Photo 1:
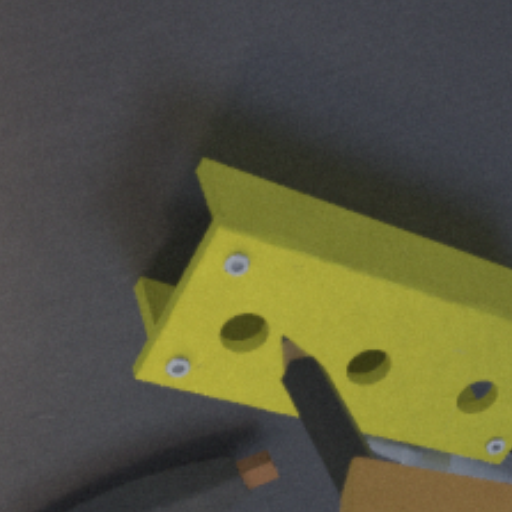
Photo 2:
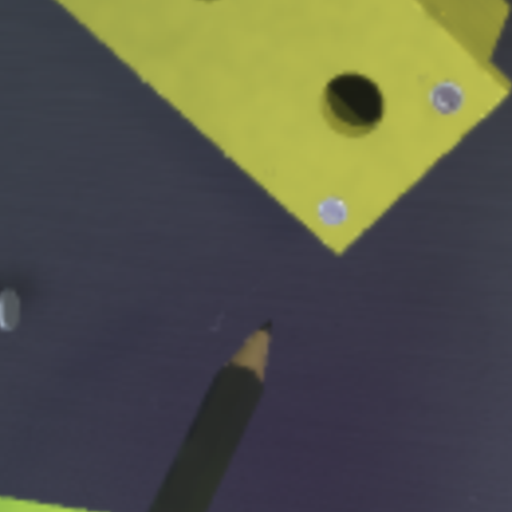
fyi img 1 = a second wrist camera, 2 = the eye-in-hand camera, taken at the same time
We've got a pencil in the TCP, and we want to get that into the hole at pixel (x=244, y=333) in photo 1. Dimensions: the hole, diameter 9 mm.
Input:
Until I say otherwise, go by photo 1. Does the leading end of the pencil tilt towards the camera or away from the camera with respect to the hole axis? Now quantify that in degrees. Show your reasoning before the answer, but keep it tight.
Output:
If it were straight, the pencil would be seen about 42° from end-on
It's seen about 33° from end-on
Its back end leans 42 - 33 = 9° towards the camera, so its leading end points away from the camera
Answer: 9° away
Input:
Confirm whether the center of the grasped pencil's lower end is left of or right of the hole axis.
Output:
right
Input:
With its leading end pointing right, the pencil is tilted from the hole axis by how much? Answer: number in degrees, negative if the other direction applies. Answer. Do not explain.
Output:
-4
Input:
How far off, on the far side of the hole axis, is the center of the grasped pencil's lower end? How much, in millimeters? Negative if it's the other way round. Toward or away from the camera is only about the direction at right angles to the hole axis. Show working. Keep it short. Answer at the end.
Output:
Photo 1: leading end at (283,337), hole at (244,333)
Photo 2: leading end at (269,322), hole at (352,105)
Let g be the gap along the axis, d the offset away from photo 1's camera, and s the offset to the right in photo 1
s ≈ 5.7 mm
In photo 1 it looks 2.4 mm out along the axis: 0.66 g + 0.75 d - 0.01 s = 2.4
In photo 2 it looks 28.9 mm out along the axis: 0.48 g - 0.78 d + 0.41 s = 28.9
Solving: g = 25.0 mm, d = -18.7 mm
Answer: -18.7
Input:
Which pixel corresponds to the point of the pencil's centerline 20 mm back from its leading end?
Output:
(320,405)
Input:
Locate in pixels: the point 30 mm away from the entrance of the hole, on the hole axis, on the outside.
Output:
(285,450)
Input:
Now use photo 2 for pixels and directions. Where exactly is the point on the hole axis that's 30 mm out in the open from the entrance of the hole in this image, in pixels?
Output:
(292,219)
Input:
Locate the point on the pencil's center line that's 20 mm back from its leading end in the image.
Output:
(217,427)
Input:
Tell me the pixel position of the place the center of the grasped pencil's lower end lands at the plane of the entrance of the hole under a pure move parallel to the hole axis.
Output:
(315,228)
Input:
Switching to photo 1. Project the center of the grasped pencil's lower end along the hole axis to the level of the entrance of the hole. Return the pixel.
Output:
(247,241)
